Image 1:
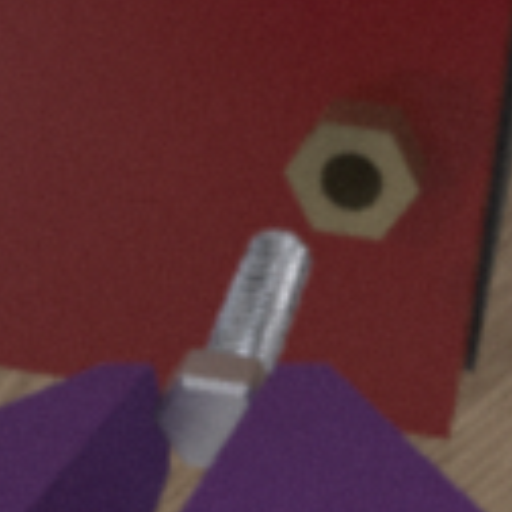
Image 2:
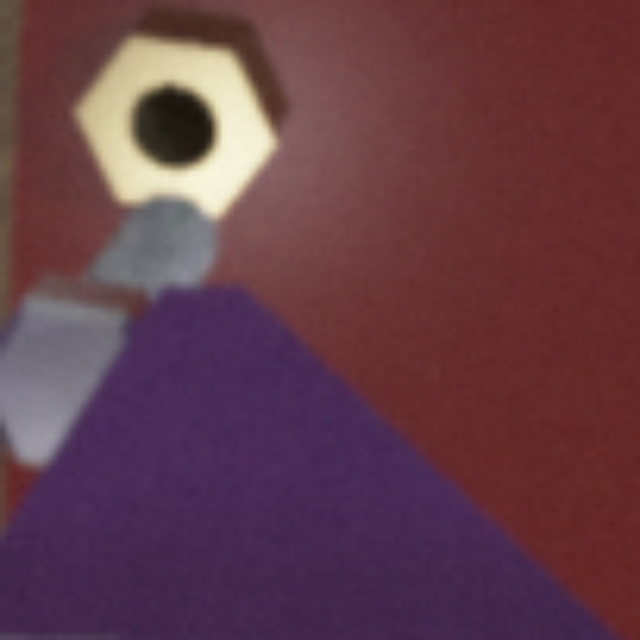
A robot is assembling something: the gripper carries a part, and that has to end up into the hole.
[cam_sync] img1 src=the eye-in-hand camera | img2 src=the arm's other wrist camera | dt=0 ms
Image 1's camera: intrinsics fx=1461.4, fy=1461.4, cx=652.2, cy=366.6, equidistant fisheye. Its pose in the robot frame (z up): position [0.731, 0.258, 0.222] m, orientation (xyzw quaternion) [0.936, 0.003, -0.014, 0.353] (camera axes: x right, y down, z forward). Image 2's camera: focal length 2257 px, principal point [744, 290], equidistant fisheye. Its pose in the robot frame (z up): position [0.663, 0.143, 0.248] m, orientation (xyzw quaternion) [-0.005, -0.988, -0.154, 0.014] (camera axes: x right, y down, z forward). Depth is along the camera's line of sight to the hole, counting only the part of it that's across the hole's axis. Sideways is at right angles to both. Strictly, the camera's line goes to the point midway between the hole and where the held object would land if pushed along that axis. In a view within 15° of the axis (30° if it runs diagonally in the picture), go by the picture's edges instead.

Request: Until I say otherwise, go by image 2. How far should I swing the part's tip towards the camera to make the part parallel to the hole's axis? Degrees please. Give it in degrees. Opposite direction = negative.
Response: 6
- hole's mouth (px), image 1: [351, 181]
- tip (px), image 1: [279, 255]
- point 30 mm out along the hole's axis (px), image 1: [286, 336]
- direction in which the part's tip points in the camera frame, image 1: [0.02, -0.62, 0.78]
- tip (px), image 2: [172, 235]
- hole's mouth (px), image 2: [174, 127]
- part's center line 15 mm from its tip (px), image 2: [112, 326]
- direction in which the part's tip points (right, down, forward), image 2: [-0.02, -0.35, 0.94]
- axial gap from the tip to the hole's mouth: 16.2 mm
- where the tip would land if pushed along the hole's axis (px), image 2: [227, 130]
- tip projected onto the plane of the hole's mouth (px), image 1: [315, 180]

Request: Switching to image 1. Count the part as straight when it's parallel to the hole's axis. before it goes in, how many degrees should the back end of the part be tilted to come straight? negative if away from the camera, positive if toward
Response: +6°

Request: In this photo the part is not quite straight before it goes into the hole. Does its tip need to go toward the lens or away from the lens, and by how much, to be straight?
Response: Away from the lens, 6°
